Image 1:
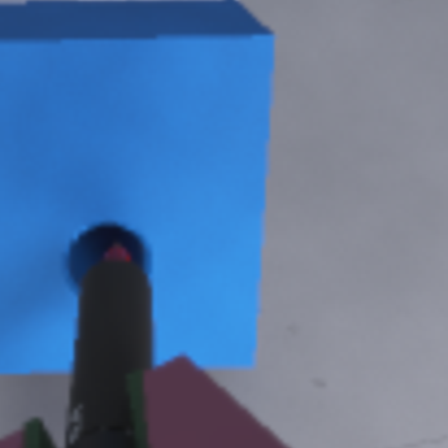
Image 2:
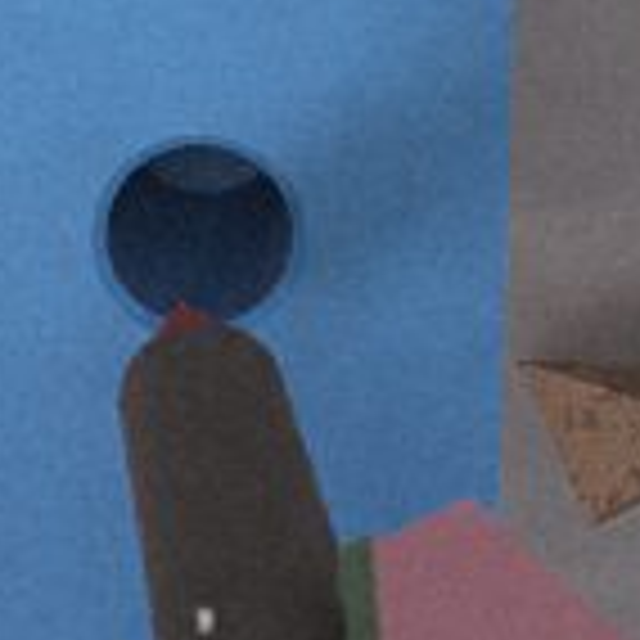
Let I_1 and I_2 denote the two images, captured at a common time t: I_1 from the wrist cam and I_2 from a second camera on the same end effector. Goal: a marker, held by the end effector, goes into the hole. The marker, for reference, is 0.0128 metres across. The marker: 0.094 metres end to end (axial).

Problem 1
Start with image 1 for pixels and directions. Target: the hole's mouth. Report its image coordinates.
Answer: (107, 263)
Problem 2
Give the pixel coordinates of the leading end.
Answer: (117, 244)
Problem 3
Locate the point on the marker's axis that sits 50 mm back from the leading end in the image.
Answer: (114, 355)
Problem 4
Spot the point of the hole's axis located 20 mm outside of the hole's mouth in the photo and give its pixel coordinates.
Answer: (115, 302)
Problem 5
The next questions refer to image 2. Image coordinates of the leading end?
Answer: (179, 309)
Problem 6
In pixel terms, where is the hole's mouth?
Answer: (199, 239)
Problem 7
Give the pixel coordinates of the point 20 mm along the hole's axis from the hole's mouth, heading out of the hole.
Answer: (195, 312)
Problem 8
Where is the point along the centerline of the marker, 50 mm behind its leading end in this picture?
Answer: (232, 526)
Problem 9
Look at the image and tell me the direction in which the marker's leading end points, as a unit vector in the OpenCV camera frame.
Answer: [-0.06, -0.36, 0.93]
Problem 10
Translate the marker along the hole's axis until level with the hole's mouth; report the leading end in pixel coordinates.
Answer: (180, 298)
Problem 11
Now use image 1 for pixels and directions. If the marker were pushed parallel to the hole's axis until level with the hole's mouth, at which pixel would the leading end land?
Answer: (115, 239)
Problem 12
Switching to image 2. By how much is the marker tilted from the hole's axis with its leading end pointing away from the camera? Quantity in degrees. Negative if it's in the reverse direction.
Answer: 1.0
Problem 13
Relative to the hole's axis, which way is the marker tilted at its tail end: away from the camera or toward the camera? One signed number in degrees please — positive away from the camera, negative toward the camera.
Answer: -1.0
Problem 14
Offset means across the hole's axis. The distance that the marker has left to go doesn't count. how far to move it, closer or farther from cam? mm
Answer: closer, 5.2 mm
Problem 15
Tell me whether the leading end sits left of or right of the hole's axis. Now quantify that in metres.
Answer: Left, 0.0012 m
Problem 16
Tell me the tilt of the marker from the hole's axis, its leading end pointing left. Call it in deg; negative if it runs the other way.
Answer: 5.2
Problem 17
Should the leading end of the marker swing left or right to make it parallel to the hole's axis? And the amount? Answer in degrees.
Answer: Right, 5.2°
